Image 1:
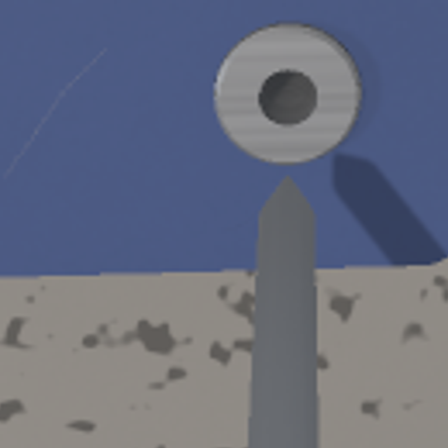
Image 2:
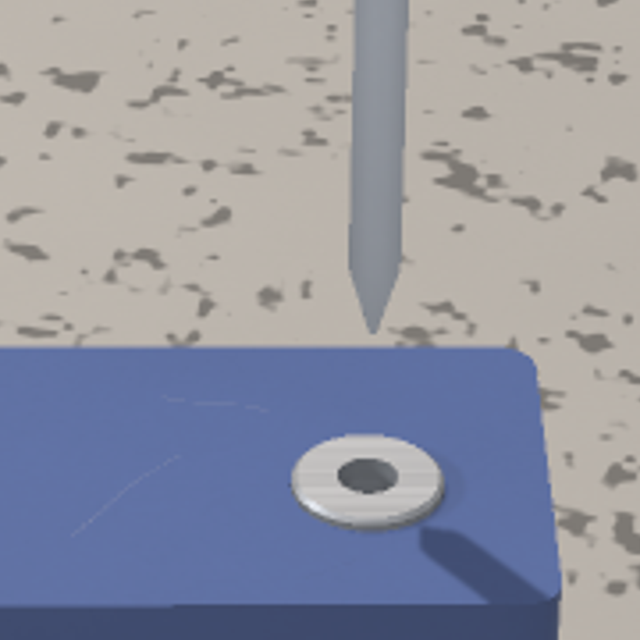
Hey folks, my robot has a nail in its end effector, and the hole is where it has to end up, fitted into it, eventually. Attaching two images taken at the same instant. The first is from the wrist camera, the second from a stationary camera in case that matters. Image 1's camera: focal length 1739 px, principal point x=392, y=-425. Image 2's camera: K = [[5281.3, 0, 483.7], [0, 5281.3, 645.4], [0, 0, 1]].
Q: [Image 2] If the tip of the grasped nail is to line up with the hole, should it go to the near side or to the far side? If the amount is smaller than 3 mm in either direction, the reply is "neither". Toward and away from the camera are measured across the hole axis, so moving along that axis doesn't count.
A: neither
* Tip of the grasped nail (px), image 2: x=372, y=332
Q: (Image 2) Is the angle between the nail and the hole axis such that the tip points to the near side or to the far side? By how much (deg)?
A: 0.0°
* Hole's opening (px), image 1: x=288, y=97
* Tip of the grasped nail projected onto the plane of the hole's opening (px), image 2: x=367, y=477
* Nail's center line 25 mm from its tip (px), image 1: x=284, y=380
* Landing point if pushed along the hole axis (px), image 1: x=287, y=100
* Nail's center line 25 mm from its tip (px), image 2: x=380, y=49
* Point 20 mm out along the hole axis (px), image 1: x=288, y=220
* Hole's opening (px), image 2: x=368, y=475
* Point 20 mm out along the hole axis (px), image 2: x=375, y=260
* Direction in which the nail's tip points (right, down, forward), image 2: [-0.04, 0.80, 0.60]
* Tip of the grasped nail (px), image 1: x=287, y=180
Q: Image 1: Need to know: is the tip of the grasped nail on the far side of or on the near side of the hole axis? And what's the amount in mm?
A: Far side, 0.2 mm
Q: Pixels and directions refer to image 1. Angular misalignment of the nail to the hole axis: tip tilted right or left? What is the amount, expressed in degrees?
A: Right, 0.4°
